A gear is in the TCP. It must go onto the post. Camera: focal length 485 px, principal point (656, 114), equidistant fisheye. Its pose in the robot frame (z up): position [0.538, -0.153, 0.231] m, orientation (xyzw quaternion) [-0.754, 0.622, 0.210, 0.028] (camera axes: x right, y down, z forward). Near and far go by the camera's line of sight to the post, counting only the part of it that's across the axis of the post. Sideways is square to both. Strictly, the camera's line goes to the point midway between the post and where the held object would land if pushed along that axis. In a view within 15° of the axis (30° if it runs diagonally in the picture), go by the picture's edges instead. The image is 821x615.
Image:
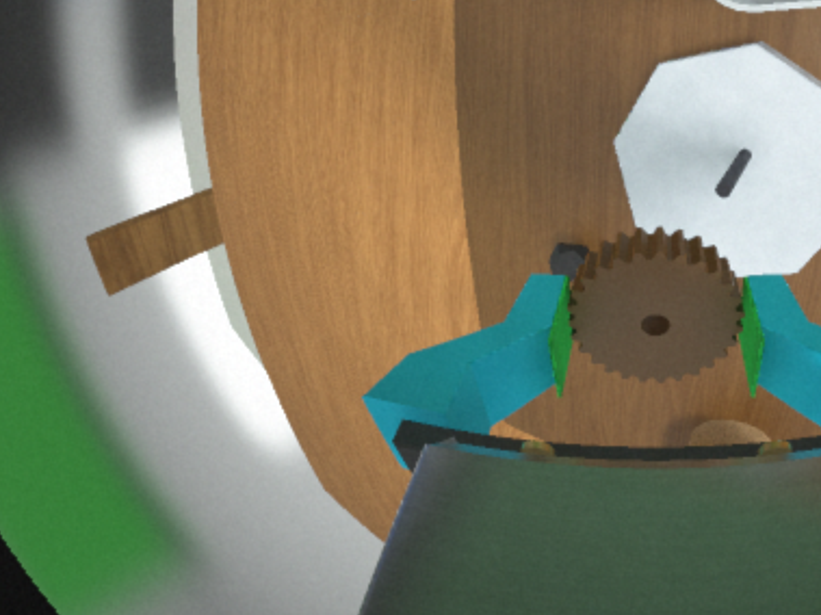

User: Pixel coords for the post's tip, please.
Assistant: (723, 190)

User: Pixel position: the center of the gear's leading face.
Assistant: (655, 296)

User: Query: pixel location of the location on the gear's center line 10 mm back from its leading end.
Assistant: (655, 323)

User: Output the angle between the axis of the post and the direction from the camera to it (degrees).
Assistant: 25°

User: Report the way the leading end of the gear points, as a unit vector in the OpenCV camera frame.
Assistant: [0.00, -0.29, 0.96]

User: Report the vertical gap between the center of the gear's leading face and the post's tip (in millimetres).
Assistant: 74.1 mm

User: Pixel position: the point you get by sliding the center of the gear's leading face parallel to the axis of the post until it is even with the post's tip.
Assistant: (724, 189)

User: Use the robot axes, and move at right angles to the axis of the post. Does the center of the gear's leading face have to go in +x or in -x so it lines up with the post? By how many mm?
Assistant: -x, 0.4 mm

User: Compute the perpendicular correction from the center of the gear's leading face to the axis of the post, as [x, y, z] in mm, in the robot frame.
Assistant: [-0.4, 0.5, 0.0]

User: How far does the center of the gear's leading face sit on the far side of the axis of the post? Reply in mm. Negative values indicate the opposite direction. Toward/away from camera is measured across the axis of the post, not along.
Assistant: -0.5

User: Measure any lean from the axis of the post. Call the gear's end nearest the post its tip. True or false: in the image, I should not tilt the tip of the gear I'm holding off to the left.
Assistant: True

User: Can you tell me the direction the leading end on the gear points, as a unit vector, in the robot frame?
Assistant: [0.00, 0.36, -0.93]
